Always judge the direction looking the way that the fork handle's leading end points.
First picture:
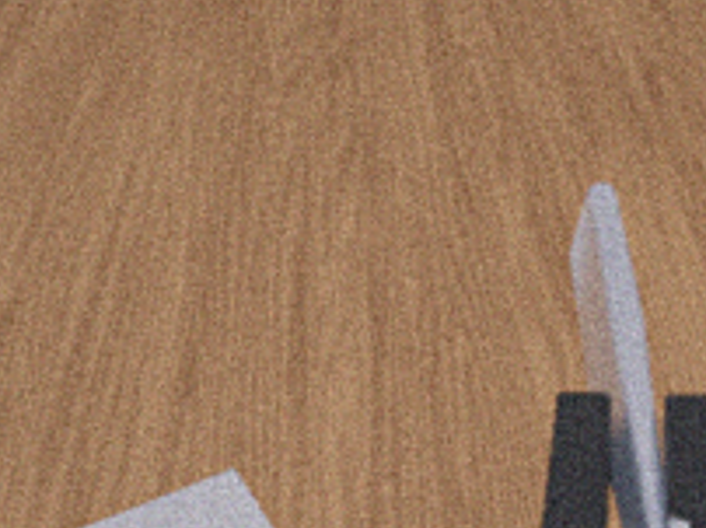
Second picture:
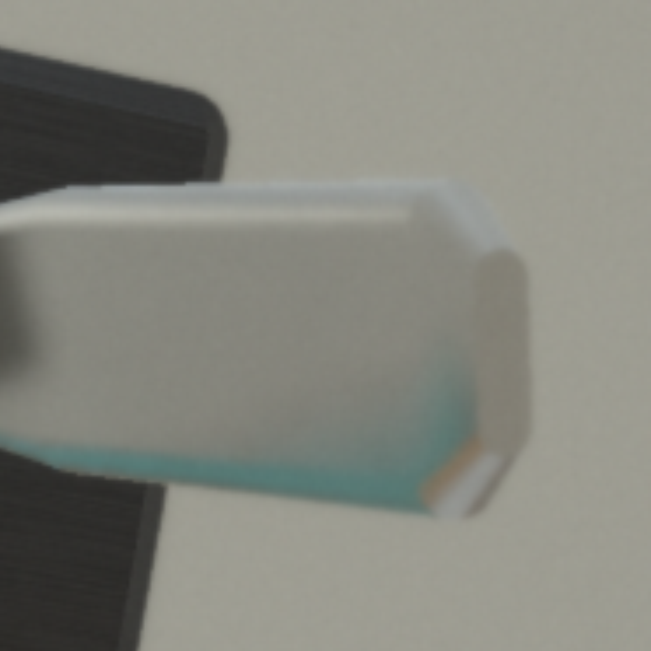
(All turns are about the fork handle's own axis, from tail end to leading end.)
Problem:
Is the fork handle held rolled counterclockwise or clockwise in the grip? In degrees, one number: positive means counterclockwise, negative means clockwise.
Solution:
-13
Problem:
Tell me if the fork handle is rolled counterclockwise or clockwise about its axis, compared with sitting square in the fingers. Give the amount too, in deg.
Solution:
Clockwise, 13°
